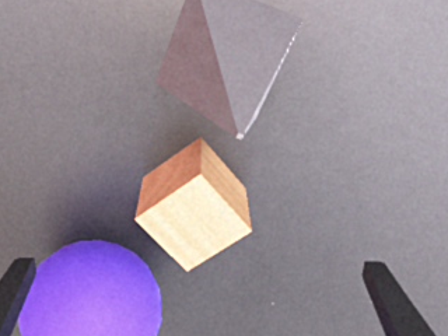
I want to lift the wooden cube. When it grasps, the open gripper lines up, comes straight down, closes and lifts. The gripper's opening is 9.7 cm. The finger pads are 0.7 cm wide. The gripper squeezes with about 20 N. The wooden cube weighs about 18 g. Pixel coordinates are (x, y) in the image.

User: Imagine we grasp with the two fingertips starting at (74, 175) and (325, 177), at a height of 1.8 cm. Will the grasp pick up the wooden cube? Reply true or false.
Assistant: false
